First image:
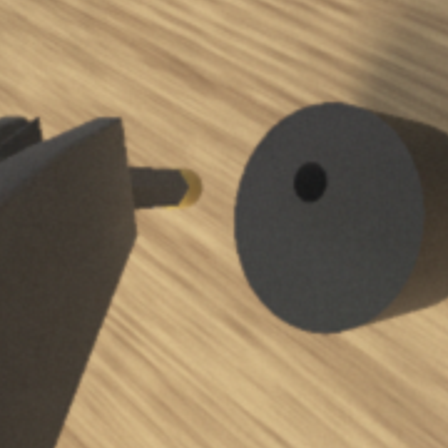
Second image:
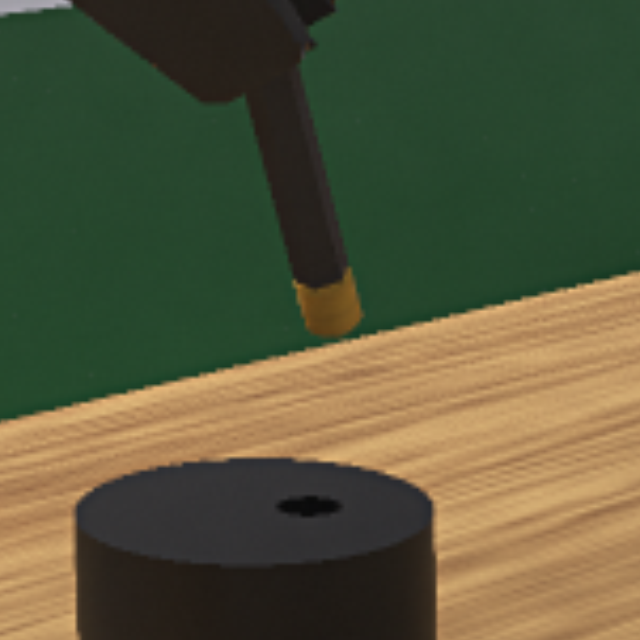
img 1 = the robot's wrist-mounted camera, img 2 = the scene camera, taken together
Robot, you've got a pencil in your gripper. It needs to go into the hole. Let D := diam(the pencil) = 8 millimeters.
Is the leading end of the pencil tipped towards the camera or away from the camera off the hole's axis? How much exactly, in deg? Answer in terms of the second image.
away, 24°

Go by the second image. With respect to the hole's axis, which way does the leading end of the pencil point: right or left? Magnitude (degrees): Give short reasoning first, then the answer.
Leading end at (335, 324)
30 mm back along its center line: (289, 148)
If it were straight, that would be at (331, 111)
The difference has a component of 42.2 px left
At about 7.4 px/mm, that's 42.2 / 7.4 = 5.7 mm
Its back end leans asin(5.7 / 30) = 11° that way, so its leading end points right
Answer: right, 11°

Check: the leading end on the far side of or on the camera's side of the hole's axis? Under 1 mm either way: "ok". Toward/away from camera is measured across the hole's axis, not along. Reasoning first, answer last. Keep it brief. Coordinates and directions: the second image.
The second image: leading end at (335, 324), hole at (309, 506)
The first image: leading end at (184, 188), hole at (310, 182)
Let g be the gap along the axis, d the offset away from the second image's camera, and s the offset to the right in the second image
s ≈ 4.0 mm
In the second image it looks 25.1 mm out along the axis: 0.96 g + 0.29 d = 25.1
In the first image it looks 24.9 mm out along the axis: 0.57 g + 0.74 d + 0.35 s = 24.9
Solving: g = 21.6 mm, d = 15.1 mm
Answer: far side
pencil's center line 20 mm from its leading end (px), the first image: (146, 188)
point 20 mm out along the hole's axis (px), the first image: (251, 178)
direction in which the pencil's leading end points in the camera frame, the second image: [0.26, 0.82, 0.51]
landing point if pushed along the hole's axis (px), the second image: (337, 474)
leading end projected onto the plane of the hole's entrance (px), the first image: (253, 190)
